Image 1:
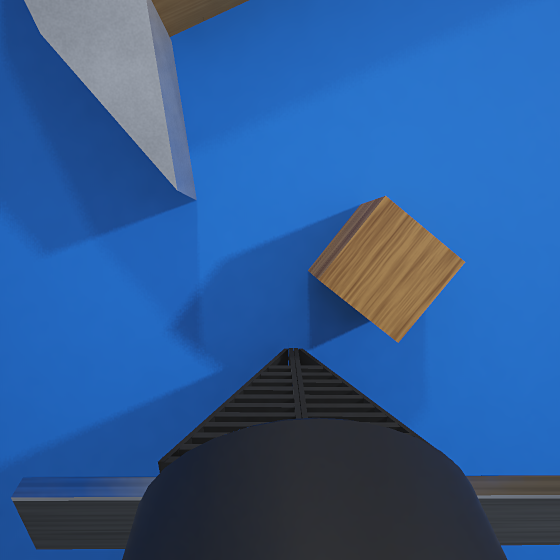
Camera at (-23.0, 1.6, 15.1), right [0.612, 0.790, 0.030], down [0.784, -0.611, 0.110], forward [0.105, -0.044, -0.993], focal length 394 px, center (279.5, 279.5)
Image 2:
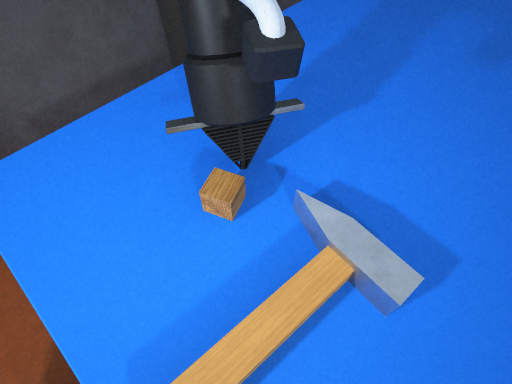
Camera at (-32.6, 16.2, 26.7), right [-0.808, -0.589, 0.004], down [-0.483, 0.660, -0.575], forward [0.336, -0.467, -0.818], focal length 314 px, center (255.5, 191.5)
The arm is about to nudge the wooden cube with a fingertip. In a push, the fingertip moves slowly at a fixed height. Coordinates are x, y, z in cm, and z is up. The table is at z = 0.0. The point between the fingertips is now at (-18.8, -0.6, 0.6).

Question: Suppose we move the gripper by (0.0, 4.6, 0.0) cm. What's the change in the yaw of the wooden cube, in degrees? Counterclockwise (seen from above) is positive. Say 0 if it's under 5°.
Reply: 46

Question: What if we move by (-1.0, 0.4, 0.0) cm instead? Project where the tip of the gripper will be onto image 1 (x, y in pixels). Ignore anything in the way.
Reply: (285, 333)
